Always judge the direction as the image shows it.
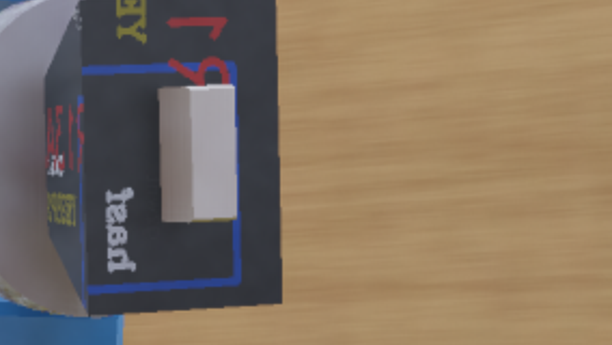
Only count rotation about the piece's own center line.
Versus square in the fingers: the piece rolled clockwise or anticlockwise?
anticlockwise
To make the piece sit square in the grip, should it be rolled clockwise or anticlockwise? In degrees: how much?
4.9° clockwise
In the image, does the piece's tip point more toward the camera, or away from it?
toward
